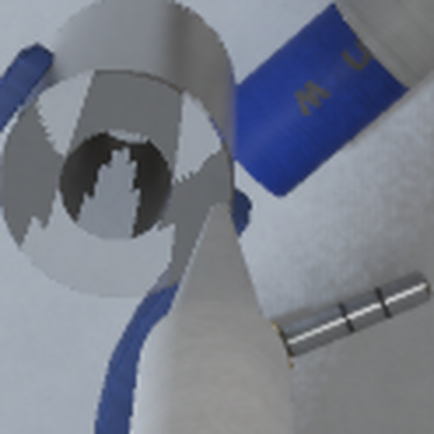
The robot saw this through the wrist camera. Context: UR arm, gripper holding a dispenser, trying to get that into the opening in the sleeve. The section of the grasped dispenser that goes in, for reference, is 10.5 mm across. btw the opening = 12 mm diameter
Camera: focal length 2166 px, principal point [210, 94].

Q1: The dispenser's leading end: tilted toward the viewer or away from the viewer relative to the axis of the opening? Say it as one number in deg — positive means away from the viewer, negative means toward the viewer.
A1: -1

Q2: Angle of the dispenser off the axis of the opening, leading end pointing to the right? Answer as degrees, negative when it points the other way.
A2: 0

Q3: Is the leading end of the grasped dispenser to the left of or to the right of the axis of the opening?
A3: Right

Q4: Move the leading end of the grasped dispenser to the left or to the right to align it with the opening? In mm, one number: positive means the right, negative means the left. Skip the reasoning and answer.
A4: -11

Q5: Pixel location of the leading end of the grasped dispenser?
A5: [219, 213]

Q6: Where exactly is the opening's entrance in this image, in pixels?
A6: [116, 186]

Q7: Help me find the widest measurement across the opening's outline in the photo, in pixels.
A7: 113

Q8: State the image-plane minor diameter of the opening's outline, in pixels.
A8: 109

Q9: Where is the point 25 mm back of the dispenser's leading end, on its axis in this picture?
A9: [216, 293]

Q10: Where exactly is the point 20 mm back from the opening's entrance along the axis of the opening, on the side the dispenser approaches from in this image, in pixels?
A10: [104, 240]

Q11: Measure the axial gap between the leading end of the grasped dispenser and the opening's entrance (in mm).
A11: 5

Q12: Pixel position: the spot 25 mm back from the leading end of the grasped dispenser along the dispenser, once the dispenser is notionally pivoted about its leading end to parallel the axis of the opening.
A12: [216, 287]

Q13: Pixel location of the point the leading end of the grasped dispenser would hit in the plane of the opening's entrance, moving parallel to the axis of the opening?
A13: [220, 199]

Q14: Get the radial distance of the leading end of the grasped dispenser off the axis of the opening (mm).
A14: 11
